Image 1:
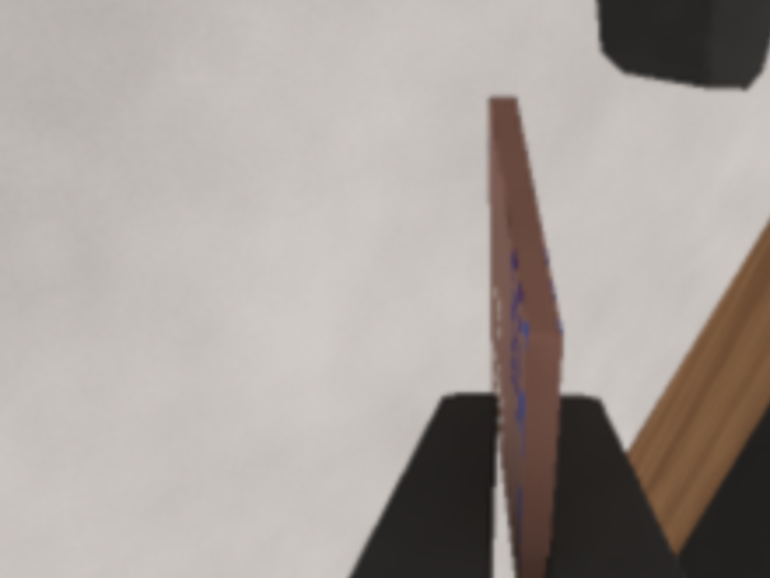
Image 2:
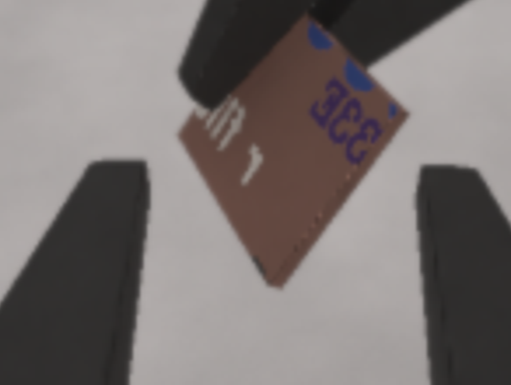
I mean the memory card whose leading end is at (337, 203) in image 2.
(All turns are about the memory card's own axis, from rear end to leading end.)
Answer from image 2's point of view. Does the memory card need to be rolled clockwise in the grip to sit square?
yes
